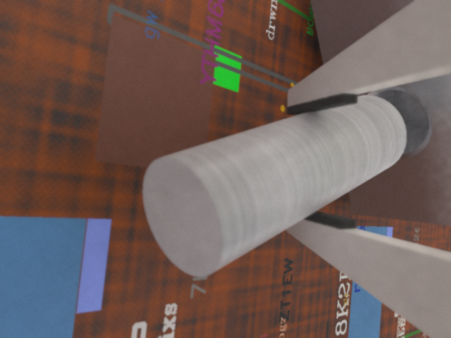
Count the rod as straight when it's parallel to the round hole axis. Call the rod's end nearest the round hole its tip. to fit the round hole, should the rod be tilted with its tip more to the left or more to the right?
left
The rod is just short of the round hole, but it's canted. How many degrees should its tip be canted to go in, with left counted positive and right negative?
+2.6°
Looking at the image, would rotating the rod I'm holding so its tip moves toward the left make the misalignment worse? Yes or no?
No
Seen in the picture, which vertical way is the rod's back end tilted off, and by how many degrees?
Up, 6.2°
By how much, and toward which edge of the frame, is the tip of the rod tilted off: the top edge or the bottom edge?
6.2° toward the bottom edge
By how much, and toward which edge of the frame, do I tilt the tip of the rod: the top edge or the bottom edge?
6.2° toward the top edge
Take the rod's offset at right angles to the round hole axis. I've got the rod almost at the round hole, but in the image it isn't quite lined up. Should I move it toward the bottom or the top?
bottom
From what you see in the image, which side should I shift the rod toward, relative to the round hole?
The left
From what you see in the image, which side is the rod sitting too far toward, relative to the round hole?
The right
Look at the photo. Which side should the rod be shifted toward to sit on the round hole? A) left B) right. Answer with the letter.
A
